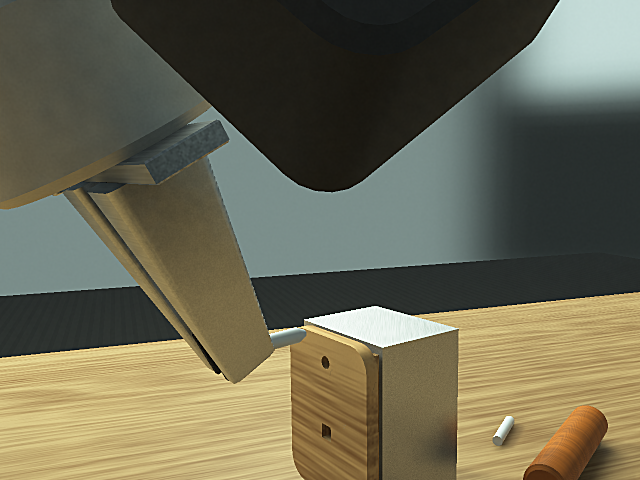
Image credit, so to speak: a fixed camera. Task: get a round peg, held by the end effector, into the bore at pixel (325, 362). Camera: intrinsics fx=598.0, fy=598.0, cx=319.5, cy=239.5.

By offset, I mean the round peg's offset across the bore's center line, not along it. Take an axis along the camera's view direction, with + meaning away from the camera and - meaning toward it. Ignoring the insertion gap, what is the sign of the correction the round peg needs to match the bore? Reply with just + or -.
+
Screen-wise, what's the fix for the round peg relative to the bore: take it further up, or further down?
Take it further down on the screen.
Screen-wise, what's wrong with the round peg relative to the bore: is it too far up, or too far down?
It's too far up on the screen.
